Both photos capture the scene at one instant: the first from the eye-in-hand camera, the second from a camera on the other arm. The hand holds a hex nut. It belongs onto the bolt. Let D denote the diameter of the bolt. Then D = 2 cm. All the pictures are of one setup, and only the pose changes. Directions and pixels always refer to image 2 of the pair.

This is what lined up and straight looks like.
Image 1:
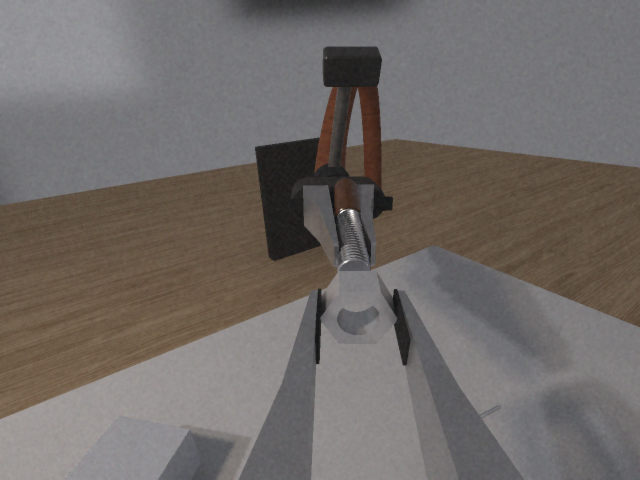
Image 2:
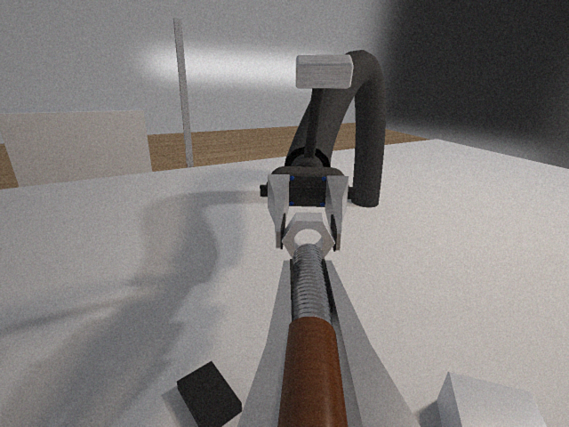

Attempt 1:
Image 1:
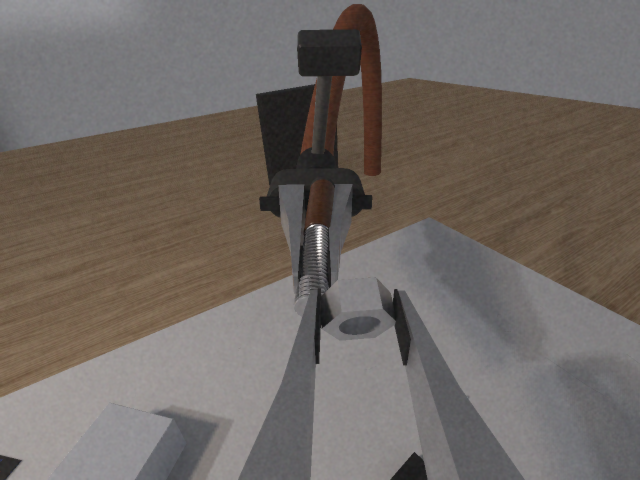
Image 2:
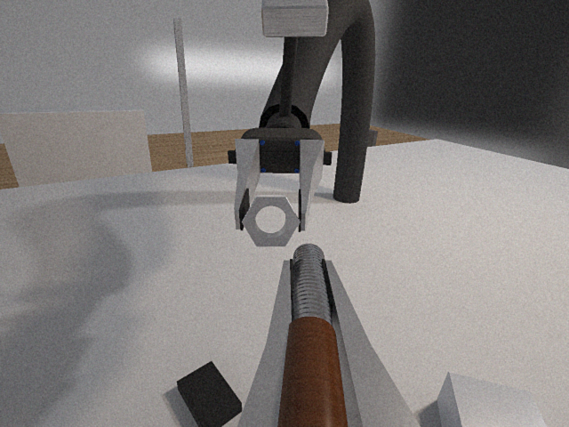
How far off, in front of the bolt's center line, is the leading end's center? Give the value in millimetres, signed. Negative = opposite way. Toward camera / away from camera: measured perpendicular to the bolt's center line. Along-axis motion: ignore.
17.5
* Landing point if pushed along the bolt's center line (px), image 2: (270, 226)
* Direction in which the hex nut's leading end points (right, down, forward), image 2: [0.07, 0.12, -0.99]

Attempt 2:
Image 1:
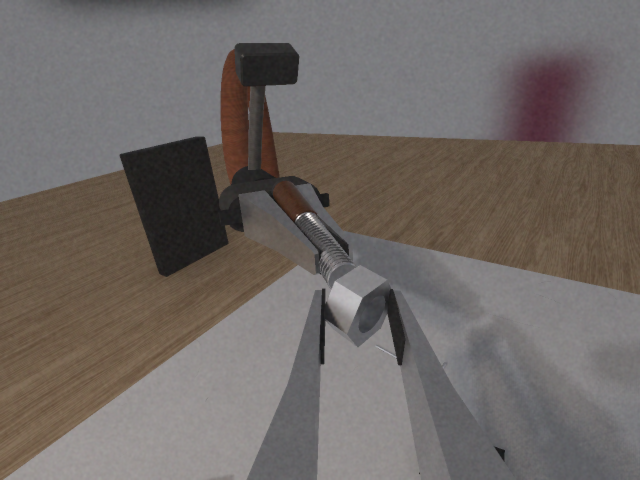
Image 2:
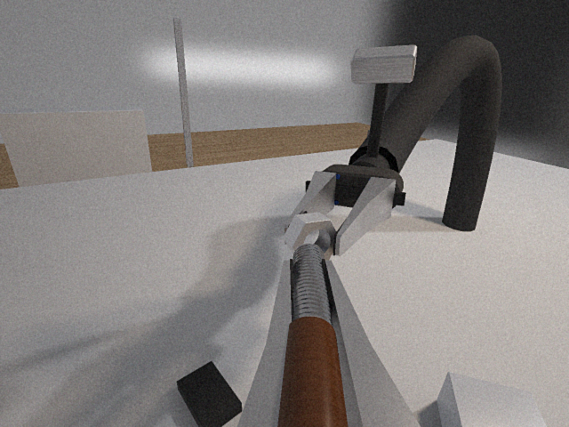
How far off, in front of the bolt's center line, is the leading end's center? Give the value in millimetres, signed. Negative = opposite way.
0.6
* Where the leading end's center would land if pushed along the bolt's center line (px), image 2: (318, 255)
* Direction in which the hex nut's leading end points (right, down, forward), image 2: [0.36, 0.30, -0.88]

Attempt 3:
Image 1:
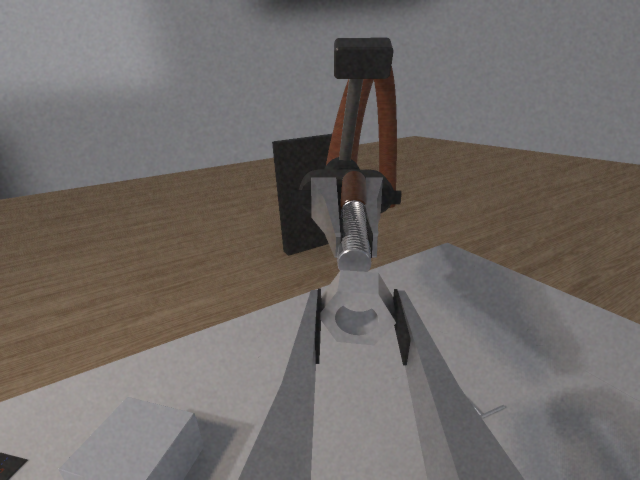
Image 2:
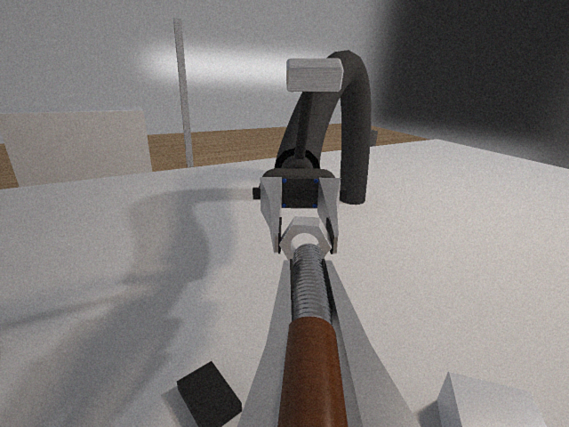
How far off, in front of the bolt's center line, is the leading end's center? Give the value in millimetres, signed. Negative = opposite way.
-4.3
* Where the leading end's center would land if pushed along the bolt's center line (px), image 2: (304, 262)
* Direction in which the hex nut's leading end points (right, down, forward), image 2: [-0.12, 0.33, -0.94]
